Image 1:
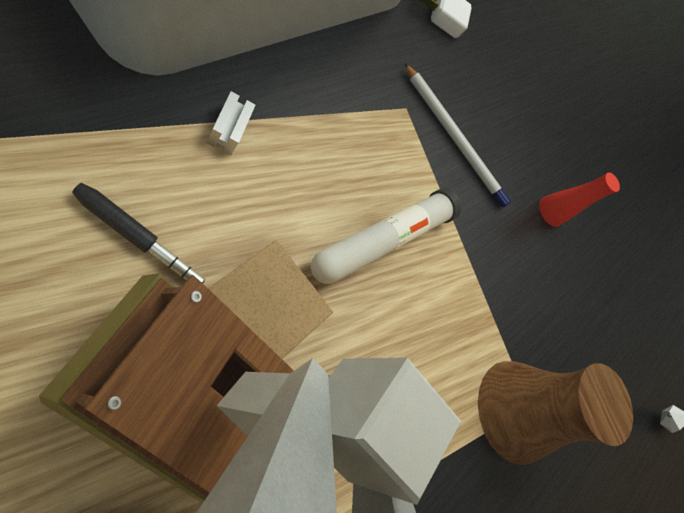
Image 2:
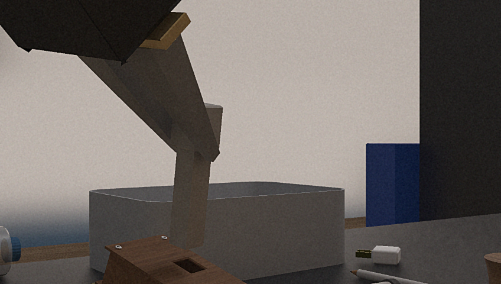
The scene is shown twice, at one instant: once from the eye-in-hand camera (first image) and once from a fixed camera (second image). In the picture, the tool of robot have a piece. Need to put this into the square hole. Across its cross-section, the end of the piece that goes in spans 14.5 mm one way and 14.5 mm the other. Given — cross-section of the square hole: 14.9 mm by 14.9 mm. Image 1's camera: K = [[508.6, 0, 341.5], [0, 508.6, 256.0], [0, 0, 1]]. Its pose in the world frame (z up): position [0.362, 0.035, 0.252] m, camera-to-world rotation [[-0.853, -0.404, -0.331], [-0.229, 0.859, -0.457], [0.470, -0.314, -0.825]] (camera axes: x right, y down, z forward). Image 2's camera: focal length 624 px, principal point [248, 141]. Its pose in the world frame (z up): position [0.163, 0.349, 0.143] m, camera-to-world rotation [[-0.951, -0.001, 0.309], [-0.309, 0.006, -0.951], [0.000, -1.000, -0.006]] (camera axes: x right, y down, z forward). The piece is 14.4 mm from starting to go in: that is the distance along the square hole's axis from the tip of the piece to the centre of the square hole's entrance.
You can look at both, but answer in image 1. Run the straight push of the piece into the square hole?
No. Tilt the piece's back end 12 degrees further from the camera, pivoting on its tip. Roll it 7 degrees anticlockwise, as seen from its back end. Move the piece 6.8 mm toward the top of the picture and 4.5 mm further from the camera. Then push it straight in.

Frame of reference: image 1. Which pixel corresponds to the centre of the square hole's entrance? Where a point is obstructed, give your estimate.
[237, 380]

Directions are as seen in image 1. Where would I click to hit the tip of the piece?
[245, 402]

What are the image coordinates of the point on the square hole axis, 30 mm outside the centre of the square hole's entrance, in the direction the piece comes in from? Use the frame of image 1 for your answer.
[289, 388]

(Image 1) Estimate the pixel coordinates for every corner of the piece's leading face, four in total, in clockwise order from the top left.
[245, 371], [273, 400], [246, 434], [216, 405]

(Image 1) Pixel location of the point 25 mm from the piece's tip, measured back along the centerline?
[279, 408]

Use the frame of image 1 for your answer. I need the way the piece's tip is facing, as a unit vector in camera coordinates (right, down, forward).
[-0.56, 0.17, 0.81]

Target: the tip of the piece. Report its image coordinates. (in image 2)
[186, 244]

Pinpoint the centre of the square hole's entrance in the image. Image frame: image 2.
[189, 264]

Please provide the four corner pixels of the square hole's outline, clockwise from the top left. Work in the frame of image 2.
[172, 261], [188, 257], [206, 268], [191, 272]

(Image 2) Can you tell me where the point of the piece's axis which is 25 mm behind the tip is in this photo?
[189, 203]

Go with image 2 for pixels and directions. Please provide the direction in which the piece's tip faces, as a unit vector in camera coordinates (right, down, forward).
[-0.10, 0.98, 0.14]

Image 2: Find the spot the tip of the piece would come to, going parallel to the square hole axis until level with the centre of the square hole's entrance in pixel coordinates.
[179, 266]

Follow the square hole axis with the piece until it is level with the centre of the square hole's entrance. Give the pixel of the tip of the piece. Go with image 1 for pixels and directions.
[222, 397]
